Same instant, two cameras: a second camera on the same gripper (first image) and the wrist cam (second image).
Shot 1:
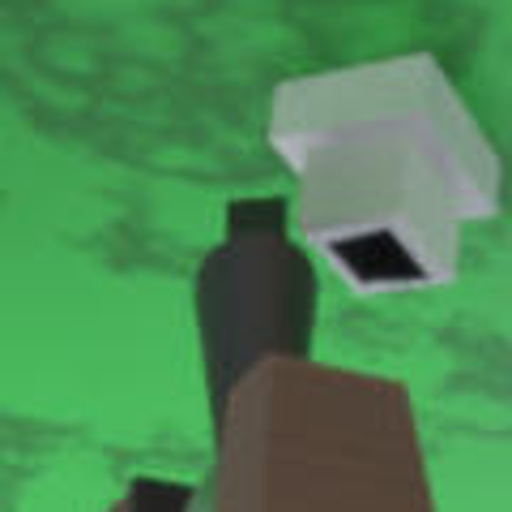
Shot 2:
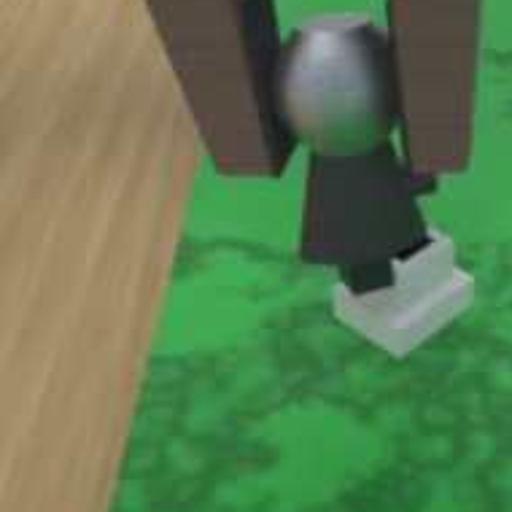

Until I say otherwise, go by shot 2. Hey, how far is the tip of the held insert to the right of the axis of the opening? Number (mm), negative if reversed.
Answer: -4
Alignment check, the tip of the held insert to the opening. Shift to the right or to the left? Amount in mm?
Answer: 4 mm right
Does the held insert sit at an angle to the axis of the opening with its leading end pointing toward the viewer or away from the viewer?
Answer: Toward
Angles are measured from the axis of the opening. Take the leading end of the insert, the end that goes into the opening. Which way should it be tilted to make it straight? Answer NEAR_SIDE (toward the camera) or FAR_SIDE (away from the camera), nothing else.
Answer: FAR_SIDE
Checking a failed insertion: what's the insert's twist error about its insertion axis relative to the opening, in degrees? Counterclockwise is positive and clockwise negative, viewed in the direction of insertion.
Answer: -29.4°
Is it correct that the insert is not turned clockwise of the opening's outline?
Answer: No
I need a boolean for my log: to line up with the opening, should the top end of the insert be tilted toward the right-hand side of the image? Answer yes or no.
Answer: yes
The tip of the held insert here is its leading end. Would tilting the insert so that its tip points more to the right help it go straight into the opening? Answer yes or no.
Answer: no
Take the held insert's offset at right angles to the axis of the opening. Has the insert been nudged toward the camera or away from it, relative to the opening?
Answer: Toward it
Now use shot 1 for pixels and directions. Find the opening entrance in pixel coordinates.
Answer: [376, 259]
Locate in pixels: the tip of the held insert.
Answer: [255, 220]
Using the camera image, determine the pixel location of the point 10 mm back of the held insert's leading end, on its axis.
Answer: [256, 352]
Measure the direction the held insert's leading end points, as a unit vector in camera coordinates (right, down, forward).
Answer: [0.00, -0.88, 0.47]
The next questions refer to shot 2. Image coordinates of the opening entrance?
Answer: [404, 242]
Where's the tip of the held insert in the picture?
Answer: [370, 283]
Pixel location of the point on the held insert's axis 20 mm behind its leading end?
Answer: [348, 129]
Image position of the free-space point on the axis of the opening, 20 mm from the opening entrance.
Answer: [405, 106]
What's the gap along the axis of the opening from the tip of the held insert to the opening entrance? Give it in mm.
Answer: 2 mm
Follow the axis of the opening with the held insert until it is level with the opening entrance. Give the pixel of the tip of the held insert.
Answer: [370, 295]
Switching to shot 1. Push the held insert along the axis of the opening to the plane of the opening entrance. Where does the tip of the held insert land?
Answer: [259, 195]
